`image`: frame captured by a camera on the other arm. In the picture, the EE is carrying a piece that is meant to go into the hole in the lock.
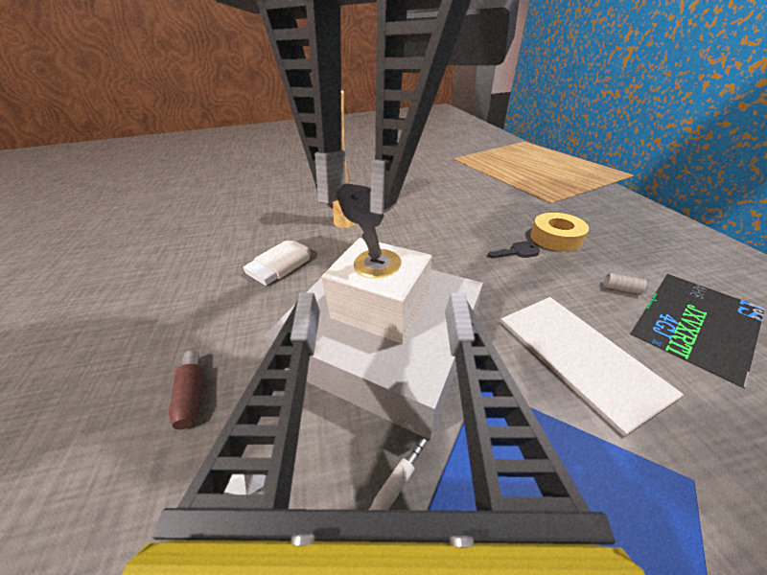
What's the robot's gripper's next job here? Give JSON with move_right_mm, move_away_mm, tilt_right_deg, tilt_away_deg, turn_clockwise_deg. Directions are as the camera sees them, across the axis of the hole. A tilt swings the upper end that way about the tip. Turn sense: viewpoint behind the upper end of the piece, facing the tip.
{"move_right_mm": 0.9, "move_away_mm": -2.9, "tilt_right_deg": 8, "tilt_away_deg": 14, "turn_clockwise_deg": 0}
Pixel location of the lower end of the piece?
(375, 257)
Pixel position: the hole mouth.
(377, 261)
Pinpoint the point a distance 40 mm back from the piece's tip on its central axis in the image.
(357, 197)
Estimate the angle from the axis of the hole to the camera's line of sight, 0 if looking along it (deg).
54°
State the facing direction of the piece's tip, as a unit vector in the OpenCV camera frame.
[0.18, 0.55, 0.81]
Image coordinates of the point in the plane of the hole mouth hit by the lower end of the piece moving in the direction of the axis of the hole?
(375, 258)
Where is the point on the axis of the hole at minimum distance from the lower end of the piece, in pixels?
(377, 260)
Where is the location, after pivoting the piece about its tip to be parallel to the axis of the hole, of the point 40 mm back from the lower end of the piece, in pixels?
(370, 183)
